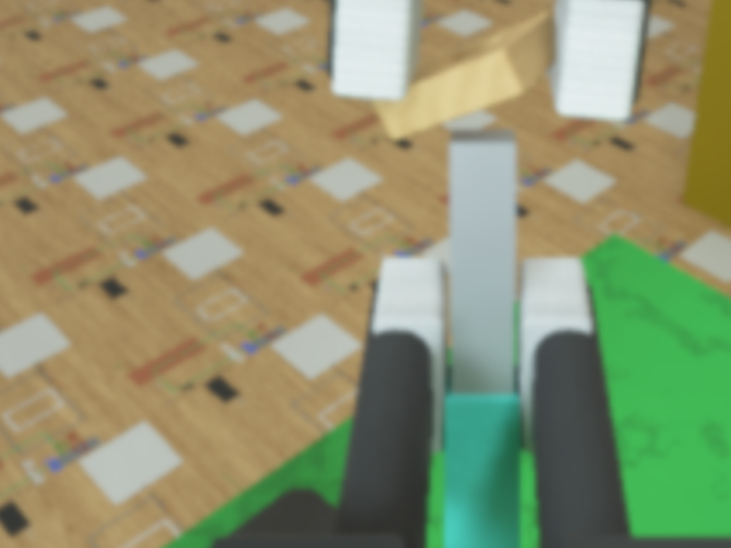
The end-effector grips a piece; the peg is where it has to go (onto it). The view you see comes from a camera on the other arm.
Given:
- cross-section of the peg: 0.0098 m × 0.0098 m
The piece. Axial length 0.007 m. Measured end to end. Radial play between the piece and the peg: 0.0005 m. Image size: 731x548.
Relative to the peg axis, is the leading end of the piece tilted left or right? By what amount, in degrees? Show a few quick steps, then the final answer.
Leading end at [482, 95]
10 mm back along its center line: [455, 35]
If it were straight, that would be at [482, 29]
The difference has a component of 27.3 px left
At about 6.64 px/mm, that's 27.3 / 6.64 = 4.1 mm
Its rear end leans asin(4.1 / 10) = 24° that way, so its leading end points right
So: right, 24°
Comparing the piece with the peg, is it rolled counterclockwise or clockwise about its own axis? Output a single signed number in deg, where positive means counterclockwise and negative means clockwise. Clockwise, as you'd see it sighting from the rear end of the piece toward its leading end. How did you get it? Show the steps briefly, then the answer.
Across its leading end, its midline runs from [421, 117] to [548, 70]
Matched to the peg, that would run from [414, 125] to [551, 64]
So it's rolled about 23° clockwise
So: -23
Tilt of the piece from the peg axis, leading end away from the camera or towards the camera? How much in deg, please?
towards, 1°
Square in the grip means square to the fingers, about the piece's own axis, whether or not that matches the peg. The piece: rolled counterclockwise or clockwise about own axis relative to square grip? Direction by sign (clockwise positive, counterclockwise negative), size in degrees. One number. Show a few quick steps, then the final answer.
Across its leading end, its midline runs from [421, 117] to [548, 70]
Square in the fingers, that would run from [414, 125] to [551, 64]
So it's rolled about 23° clockwise
So: 23
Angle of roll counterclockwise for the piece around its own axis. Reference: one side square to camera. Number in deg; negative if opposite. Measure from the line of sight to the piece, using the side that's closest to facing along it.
-27
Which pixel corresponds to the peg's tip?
[482, 135]
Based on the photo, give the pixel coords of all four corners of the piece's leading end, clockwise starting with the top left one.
[389, 143], [449, 95], [570, 49], [522, 94]
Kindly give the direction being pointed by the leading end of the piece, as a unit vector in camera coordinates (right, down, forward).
[0.41, 0.89, 0.18]
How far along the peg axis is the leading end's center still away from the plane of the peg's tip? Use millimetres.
6.0 mm
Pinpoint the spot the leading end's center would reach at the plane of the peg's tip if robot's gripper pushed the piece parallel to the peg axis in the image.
[482, 133]
